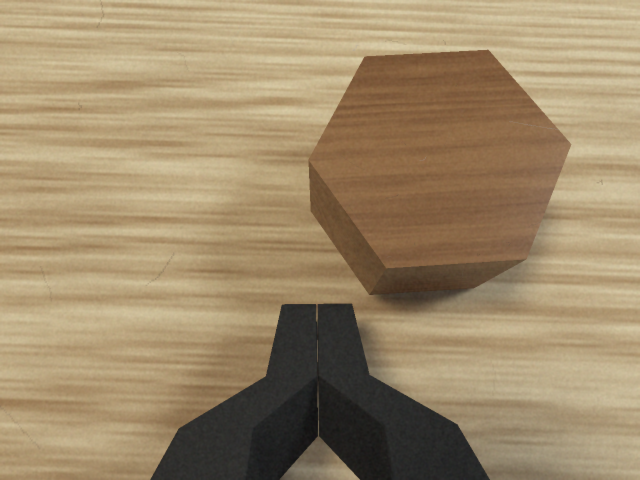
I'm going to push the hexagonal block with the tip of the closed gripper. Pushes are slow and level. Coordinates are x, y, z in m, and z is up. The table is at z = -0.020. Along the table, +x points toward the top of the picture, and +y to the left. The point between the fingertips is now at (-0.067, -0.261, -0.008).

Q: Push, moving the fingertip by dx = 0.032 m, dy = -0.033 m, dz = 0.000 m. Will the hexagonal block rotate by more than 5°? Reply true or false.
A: true

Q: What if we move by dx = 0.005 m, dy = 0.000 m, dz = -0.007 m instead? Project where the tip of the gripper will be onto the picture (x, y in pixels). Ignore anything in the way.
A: (317, 319)

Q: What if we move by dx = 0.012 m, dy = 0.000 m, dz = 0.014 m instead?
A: (317, 278)

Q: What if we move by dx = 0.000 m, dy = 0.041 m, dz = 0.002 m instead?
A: (155, 333)
